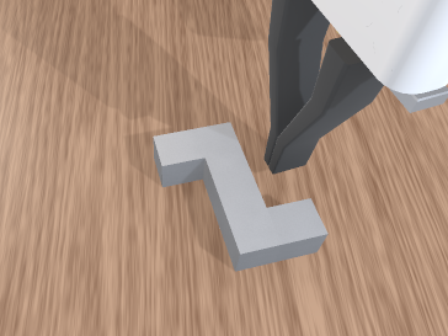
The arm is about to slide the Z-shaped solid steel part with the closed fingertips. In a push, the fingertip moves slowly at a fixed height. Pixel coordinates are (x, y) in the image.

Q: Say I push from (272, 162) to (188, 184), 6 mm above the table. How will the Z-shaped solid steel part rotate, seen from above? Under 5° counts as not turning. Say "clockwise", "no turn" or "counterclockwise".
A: counterclockwise
